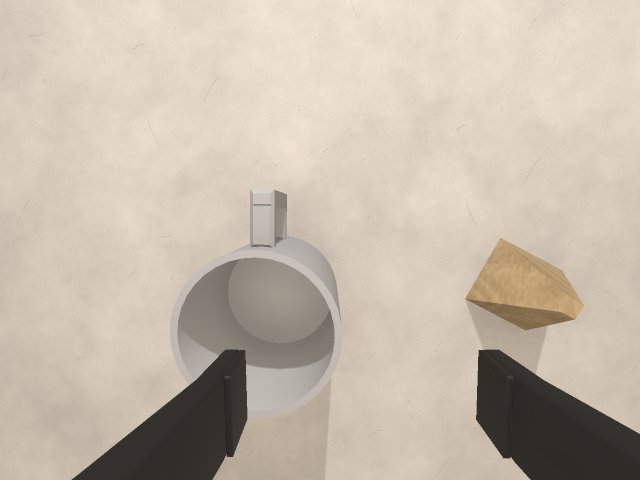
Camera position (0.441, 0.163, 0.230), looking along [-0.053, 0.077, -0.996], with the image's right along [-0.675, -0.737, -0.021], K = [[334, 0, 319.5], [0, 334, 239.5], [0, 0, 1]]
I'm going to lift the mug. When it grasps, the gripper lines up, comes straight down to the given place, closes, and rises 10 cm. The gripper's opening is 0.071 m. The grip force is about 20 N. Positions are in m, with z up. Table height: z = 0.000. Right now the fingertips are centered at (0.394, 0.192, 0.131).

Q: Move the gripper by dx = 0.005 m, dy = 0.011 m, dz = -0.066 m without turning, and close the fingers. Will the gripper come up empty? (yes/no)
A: no

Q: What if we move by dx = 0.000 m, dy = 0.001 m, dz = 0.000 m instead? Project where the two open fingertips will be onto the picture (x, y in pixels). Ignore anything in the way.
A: (244, 386) and (473, 387)

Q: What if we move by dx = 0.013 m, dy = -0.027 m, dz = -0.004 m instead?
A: (282, 295) and (510, 294)

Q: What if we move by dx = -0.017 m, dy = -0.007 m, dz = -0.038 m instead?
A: (308, 356) and (476, 356)
